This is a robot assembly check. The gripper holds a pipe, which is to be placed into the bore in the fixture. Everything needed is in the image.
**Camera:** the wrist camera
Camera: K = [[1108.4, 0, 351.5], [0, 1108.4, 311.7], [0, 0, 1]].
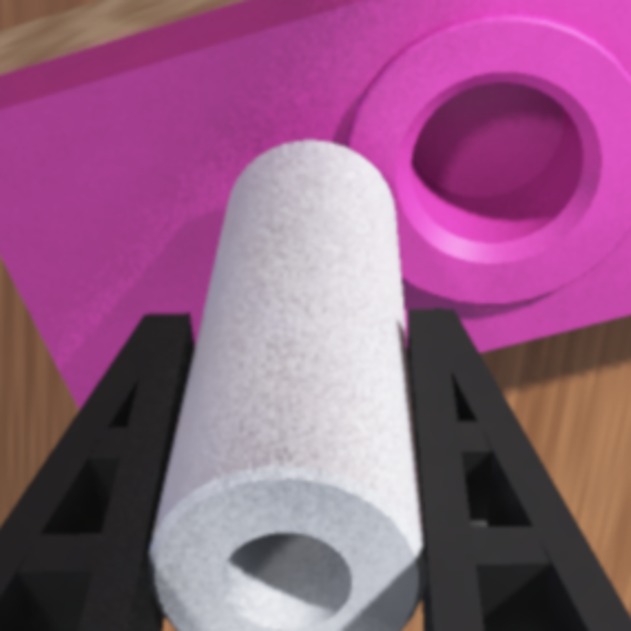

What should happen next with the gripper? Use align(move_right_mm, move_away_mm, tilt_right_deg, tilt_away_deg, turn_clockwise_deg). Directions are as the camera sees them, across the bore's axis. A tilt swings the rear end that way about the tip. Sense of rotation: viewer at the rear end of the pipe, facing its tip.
align(24.5, -1.2, 0, 0, 0)
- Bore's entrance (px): (498, 171)
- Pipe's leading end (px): (311, 219)
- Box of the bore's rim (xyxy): [412, 87, 586, 249]
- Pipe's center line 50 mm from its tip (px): (295, 463)
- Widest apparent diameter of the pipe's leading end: 168 px
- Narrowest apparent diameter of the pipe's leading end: 151 px
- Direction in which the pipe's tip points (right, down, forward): [0.00, -0.50, 0.87]
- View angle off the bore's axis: 24 deg
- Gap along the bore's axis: 5.3 mm
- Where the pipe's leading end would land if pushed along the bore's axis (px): (312, 202)
